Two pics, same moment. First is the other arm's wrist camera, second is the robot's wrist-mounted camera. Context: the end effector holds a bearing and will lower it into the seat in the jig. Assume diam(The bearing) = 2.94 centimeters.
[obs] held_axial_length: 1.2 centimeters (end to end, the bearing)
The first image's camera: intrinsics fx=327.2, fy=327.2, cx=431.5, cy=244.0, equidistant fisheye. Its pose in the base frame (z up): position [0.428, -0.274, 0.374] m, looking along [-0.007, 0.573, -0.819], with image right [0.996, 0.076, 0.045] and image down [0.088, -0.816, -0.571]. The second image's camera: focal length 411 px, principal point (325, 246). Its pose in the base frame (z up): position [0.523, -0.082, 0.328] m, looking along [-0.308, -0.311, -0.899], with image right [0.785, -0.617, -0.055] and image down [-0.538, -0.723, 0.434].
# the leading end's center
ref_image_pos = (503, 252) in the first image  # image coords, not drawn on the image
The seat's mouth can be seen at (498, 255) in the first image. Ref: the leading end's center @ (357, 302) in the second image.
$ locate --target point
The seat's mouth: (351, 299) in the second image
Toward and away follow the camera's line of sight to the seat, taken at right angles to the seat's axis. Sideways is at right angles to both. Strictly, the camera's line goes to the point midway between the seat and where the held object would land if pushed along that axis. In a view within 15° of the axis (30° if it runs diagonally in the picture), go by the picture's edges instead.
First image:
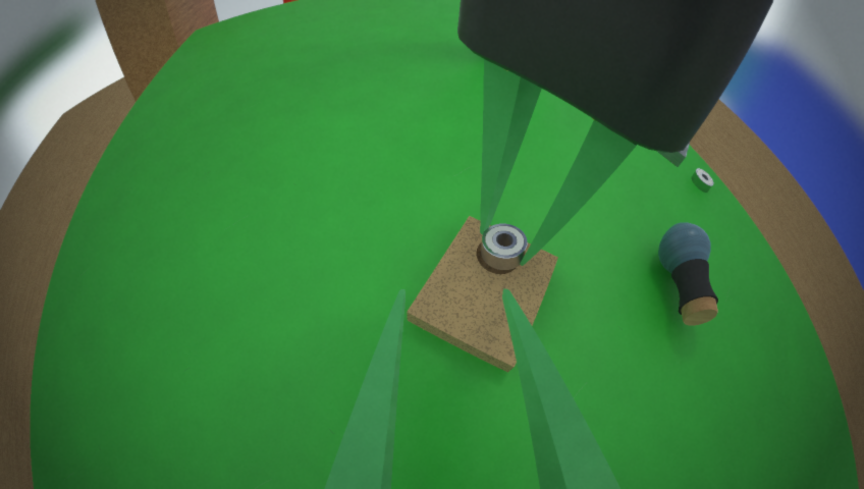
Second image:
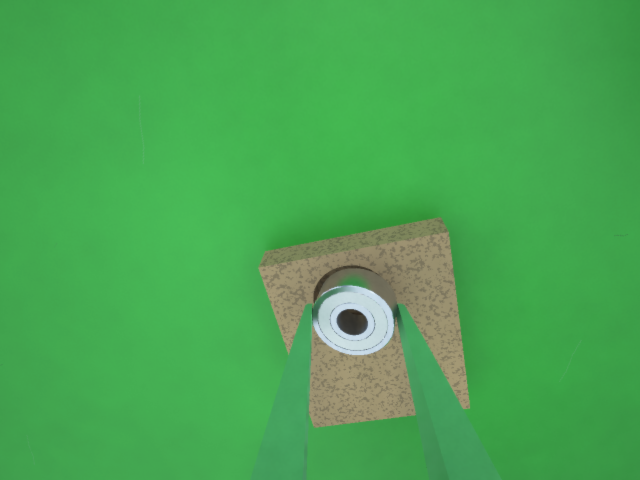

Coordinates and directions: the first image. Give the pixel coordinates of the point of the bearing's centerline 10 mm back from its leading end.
(504, 242)
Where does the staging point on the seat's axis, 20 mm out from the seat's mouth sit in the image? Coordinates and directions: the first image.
(504, 237)
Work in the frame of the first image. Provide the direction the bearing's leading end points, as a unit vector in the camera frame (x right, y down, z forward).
[0.08, 0.65, 0.75]
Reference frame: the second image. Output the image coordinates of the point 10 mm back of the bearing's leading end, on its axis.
(353, 318)
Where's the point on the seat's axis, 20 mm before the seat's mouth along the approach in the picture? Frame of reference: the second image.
(351, 331)
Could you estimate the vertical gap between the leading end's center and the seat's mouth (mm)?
4.2
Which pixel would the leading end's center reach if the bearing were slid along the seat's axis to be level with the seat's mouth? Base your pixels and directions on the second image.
(357, 296)
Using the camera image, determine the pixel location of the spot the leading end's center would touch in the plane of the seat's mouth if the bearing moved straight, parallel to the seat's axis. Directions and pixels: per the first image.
(501, 255)
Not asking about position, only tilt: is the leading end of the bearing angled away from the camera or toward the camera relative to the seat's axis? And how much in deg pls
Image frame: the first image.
3 deg toward
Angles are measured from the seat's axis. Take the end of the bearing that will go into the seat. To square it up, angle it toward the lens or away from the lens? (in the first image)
Away from the lens
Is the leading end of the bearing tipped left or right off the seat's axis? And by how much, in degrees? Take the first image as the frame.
9 deg right
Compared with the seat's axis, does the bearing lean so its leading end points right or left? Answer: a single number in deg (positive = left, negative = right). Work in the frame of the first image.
-9
